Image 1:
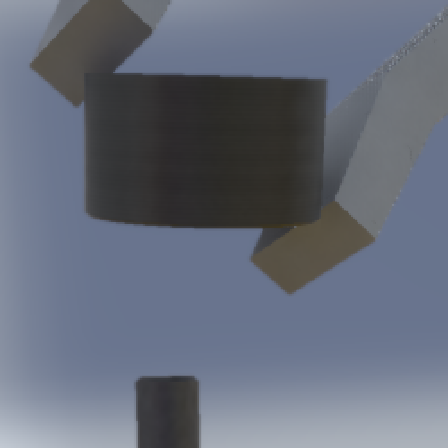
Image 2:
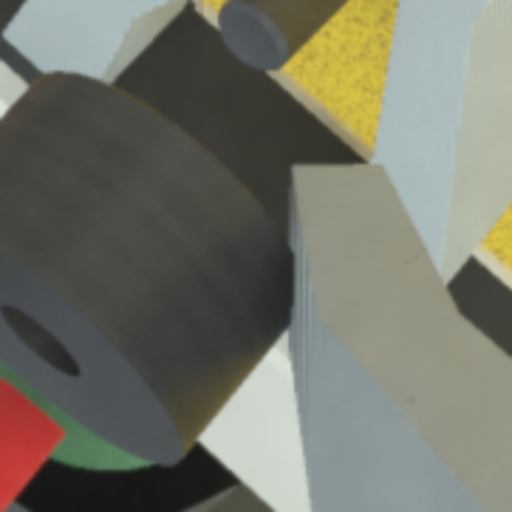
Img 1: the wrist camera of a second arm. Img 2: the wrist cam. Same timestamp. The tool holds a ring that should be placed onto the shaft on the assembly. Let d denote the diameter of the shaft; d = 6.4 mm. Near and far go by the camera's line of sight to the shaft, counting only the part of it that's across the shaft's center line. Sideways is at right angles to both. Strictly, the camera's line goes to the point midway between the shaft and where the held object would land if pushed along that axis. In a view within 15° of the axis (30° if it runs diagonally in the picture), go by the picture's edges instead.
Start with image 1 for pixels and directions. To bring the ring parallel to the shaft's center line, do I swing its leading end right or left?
right
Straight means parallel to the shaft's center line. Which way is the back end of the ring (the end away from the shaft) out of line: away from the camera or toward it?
Toward it
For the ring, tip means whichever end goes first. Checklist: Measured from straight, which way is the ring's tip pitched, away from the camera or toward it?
The tip is pitched 10.8° away from the camera.
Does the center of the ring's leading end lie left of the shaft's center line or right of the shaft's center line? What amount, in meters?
right, 0.0040 m
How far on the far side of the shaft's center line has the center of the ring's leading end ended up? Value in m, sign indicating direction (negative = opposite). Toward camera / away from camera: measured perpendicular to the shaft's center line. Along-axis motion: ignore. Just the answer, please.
0.0029
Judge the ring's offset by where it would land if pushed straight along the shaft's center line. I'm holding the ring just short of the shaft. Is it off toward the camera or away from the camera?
It's off away from the camera.
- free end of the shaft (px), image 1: [166, 376]
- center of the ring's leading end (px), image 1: [202, 216]
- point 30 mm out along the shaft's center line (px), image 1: [159, 67]
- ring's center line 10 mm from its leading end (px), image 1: [204, 113]
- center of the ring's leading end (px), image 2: [167, 195]
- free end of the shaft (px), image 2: [248, 40]
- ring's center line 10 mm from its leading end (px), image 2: [73, 302]
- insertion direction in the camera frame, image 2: [0.62, -0.57, 0.53]
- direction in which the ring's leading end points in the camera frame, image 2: [0.63, -0.68, 0.37]
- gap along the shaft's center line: 0.0159 m
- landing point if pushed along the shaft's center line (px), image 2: [302, 57]
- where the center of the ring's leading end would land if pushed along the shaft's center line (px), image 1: [205, 375]
